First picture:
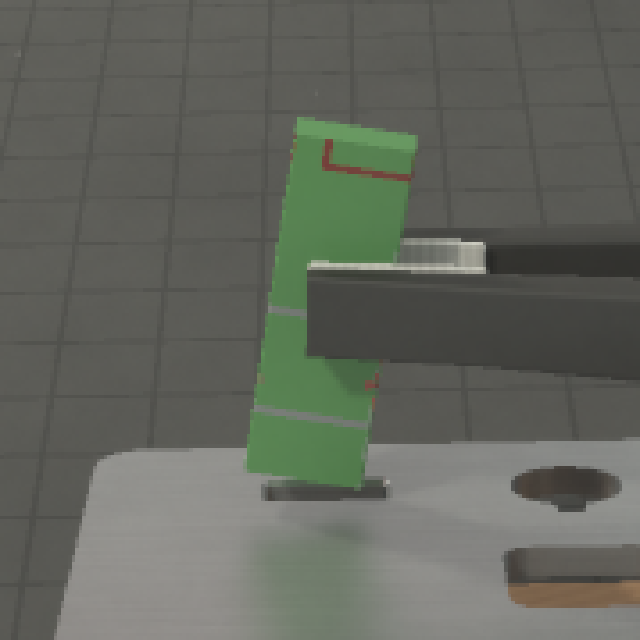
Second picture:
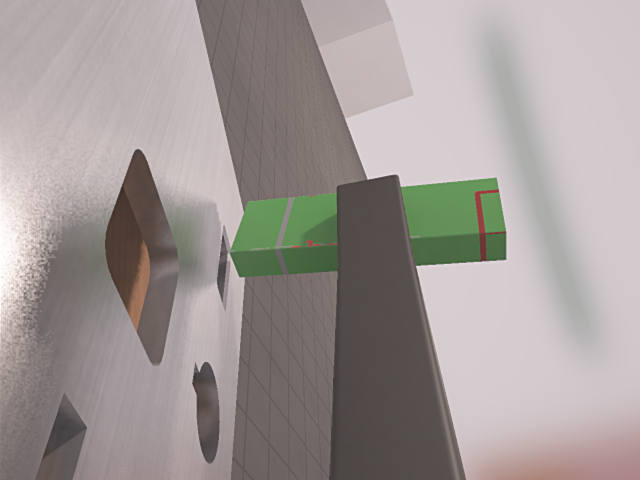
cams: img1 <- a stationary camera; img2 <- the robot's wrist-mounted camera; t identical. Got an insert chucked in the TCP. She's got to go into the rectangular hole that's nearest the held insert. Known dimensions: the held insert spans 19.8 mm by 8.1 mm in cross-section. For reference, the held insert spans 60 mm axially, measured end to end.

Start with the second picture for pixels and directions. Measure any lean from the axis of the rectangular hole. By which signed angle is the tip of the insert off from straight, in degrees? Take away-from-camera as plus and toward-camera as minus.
+12°
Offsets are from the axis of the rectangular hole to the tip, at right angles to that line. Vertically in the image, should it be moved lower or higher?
Lower
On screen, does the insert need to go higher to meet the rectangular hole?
No
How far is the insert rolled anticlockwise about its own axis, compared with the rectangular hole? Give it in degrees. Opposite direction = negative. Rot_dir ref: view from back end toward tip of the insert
-1
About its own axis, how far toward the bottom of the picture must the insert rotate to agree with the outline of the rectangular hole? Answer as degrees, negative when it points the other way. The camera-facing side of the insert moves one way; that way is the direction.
1
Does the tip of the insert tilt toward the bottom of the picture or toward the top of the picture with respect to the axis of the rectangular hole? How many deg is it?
up, 1 degree
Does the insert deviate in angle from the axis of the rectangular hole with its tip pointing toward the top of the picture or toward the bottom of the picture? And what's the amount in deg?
up, 1 degree
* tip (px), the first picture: (303, 469)
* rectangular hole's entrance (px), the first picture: (325, 490)
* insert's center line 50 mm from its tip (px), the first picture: (347, 192)
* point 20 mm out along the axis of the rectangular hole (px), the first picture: (322, 376)
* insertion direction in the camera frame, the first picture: [0.03, 0.99, 0.11]
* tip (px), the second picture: (244, 238)
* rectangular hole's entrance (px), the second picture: (224, 266)
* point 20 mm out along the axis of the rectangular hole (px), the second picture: (305, 258)
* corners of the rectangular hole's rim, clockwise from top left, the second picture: (224, 226), (230, 252), (225, 309), (217, 283)
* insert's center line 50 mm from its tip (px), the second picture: (454, 221)
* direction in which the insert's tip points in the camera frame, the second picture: [-0.97, 0.08, 0.23]
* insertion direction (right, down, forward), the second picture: [-0.99, 0.10, 0.03]
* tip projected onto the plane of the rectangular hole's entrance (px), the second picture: (221, 240)
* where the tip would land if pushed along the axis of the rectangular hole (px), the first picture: (304, 501)
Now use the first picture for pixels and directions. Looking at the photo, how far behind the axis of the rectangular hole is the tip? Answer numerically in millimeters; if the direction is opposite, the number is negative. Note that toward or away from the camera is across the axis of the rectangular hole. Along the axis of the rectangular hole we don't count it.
-5
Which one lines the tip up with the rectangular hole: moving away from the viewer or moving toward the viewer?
away
